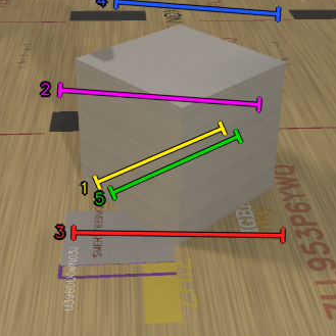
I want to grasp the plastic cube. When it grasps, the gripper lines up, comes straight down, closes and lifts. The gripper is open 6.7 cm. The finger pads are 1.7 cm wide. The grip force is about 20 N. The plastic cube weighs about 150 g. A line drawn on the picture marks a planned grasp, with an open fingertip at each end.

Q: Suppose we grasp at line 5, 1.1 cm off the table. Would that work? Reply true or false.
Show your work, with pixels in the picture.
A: Open fingertips: [112, 192] and [238, 136]
Way in: clear.
The fingers overlap it by 4.4 cm from their tips.
Width at the pads: 5.5 cm
Once gripped, the pads press on it head-on.
Weight: about 150 g
Center of mass: [179, 125], 0.1 cm horizontally from the middle of where it's gripped
The pads can hold that.
Answer: true
